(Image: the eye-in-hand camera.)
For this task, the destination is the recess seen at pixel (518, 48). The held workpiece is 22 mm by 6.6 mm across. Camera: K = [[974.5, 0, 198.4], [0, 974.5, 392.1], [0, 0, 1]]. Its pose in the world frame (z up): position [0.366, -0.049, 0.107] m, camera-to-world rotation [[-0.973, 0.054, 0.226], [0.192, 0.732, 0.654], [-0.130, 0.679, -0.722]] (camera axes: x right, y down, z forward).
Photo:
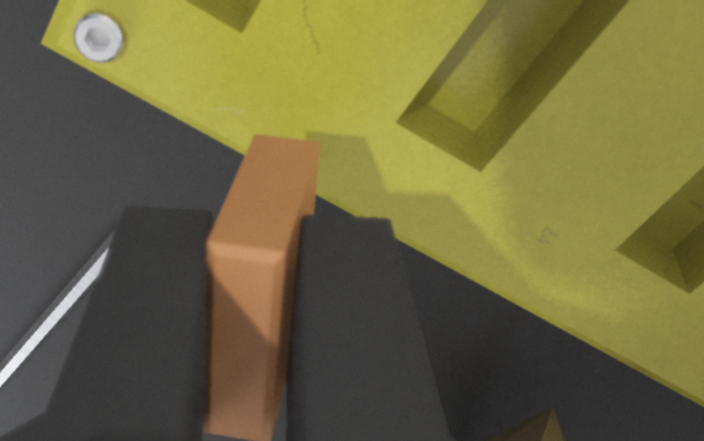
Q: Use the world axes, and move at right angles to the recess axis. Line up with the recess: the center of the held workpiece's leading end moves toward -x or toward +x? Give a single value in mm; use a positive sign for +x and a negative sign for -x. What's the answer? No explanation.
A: -26
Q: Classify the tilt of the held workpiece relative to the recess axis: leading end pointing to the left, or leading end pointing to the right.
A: right
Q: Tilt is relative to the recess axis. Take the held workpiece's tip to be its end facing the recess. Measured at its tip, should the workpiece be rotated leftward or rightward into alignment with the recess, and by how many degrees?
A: Leftward, 6°
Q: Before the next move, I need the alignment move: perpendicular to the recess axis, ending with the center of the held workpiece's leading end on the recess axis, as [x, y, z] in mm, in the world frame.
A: [-25.5, -9.8, 0.0]
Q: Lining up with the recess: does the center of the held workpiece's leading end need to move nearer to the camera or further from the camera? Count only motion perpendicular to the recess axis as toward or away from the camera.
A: nearer
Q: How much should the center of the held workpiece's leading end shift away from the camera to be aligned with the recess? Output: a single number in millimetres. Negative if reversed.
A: -10
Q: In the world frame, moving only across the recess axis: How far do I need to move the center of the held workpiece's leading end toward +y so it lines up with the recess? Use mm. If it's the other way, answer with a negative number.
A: -10
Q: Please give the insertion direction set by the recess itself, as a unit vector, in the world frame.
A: [0.00, 0.00, -1.00]
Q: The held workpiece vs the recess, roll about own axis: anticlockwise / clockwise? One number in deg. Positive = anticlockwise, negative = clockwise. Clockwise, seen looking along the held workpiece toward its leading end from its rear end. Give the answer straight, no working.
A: 28
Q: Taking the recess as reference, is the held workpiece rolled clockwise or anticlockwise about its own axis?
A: anticlockwise
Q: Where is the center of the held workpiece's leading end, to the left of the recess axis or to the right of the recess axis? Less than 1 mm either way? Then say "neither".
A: left
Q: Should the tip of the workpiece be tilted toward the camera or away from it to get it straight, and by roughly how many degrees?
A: Toward the camera, 3°
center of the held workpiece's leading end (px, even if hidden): (281, 229)
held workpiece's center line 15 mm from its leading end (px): (254, 310)
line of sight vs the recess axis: 25°
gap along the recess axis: 15 mm
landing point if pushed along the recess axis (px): (290, 157)
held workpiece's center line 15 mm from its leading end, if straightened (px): (270, 317)
